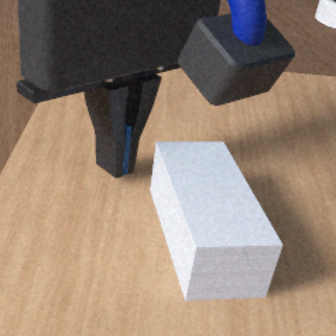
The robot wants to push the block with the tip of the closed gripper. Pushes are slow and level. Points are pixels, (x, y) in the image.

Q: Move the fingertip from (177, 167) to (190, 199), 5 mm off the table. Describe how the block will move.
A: It slides along with almost no turn.

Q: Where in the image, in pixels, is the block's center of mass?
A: (206, 213)

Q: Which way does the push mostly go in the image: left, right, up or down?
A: down
